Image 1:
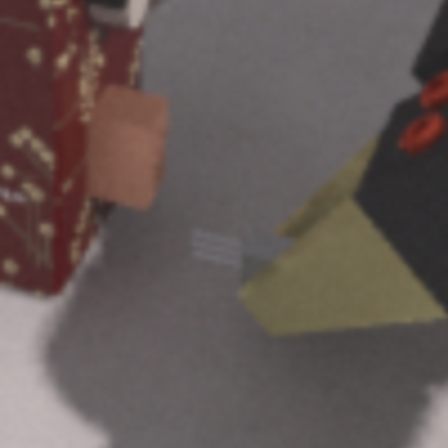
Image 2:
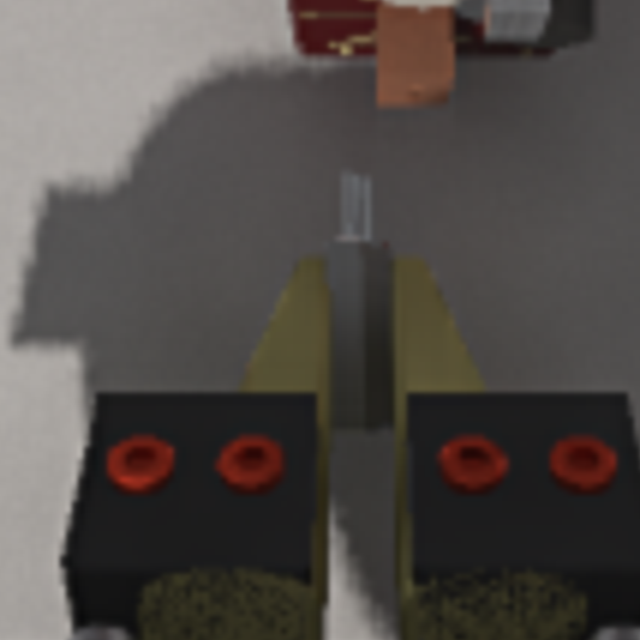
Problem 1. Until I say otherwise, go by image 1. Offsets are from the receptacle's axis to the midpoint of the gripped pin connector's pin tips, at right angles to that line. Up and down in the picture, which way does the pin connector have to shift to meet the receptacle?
Up

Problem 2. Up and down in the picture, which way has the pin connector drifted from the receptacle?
Down

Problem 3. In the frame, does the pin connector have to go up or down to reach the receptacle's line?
It has to go up in the frame.
